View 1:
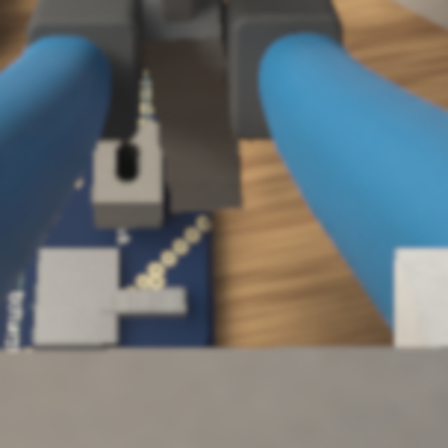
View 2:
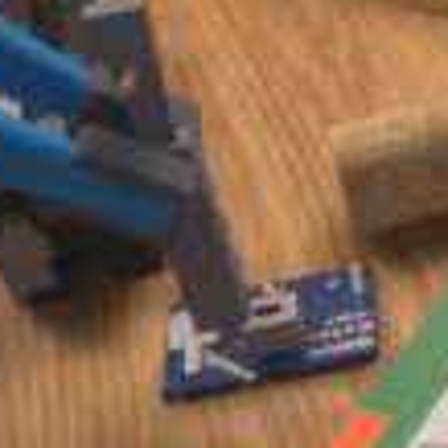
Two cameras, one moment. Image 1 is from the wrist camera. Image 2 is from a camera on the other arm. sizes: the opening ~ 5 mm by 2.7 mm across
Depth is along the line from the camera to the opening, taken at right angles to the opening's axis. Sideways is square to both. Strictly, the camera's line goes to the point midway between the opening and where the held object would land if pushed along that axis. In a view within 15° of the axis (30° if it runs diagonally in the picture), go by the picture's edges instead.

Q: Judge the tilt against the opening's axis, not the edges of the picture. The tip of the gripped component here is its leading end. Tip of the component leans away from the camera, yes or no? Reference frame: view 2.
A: No
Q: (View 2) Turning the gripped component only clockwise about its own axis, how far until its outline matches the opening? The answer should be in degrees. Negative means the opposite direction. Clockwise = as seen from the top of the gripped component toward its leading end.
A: 0
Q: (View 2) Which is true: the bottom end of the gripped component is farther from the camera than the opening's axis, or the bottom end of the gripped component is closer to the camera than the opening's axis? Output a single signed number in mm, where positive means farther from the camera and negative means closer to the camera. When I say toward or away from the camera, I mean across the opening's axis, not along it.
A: -7.9
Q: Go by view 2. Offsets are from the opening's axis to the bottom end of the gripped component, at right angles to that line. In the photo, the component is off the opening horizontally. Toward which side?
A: The left side
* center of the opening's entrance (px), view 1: (127, 162)
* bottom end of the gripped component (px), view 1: (209, 194)
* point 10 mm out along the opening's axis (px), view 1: (124, 116)
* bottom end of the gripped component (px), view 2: (233, 341)
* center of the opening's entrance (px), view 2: (267, 310)
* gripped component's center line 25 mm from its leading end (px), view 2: (187, 214)
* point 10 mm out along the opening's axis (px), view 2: (252, 265)
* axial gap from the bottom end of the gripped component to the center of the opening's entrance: 2.2 mm
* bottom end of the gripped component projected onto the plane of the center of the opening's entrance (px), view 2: (236, 351)
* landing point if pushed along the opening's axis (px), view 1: (209, 203)
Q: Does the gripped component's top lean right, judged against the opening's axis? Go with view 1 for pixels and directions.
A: no
